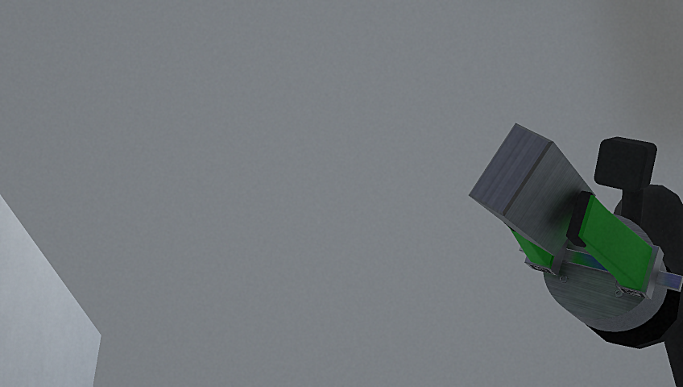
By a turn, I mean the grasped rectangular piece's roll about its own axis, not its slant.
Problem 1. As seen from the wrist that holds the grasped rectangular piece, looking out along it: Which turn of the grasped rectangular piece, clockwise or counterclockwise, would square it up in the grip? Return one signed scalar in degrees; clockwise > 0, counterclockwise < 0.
+17
